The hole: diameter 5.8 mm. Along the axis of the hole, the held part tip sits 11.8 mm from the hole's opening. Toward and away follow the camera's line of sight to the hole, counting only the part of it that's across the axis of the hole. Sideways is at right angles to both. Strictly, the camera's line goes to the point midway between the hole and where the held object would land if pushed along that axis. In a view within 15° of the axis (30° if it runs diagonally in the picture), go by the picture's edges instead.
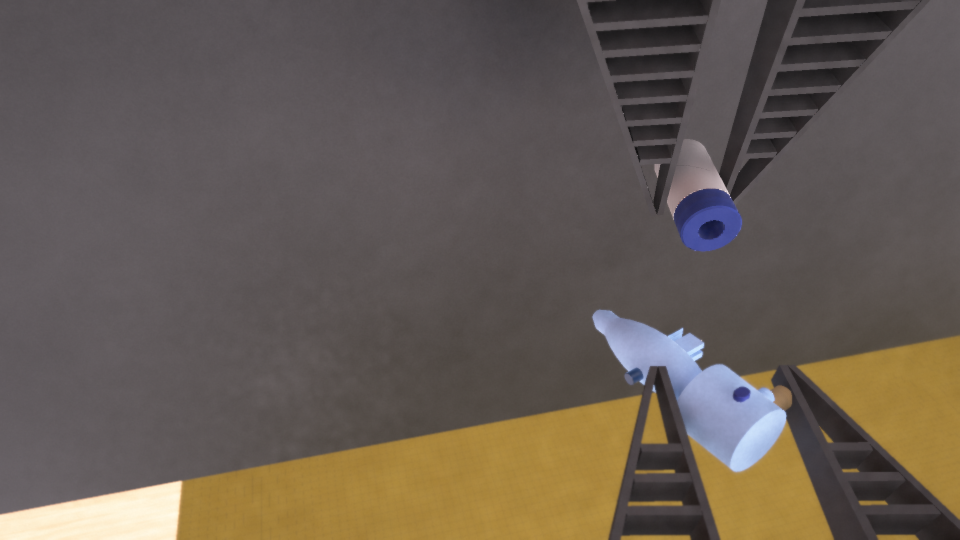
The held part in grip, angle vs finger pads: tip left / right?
Left
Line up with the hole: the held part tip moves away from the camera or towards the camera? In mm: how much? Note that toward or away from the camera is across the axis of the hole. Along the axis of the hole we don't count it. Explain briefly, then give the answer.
Tip at (597, 315), hole at (711, 230)
Gap along the axis ≈ 11.8 mm
Pushed straight in, it lands at (590, 279)
Its miss has a component of 13.1 px away from the camera
Scale that way ≈ 2.96 px/mm
Offset = 13.1 / 2.96 = 4.4 mm
Final answer: Towards, 4.4 mm
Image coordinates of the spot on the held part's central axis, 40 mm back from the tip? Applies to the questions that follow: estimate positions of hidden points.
(738, 425)
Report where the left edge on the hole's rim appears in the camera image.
(698, 234)
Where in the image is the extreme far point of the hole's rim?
(713, 239)
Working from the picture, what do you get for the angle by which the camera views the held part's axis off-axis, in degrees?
54°
